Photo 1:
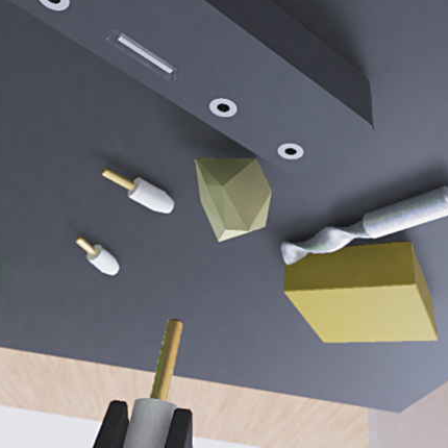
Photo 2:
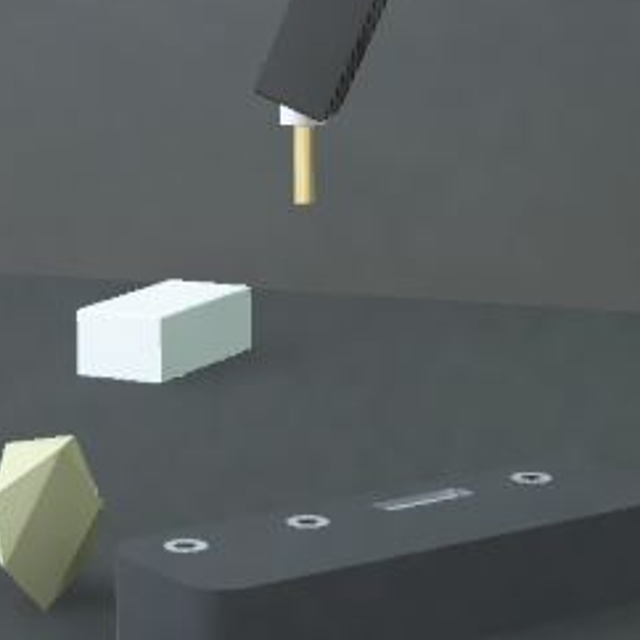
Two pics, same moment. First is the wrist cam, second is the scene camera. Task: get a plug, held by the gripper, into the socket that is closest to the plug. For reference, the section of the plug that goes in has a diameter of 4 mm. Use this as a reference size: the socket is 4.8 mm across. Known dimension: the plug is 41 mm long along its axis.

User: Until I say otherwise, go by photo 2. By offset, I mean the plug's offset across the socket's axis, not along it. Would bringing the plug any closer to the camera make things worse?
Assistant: No
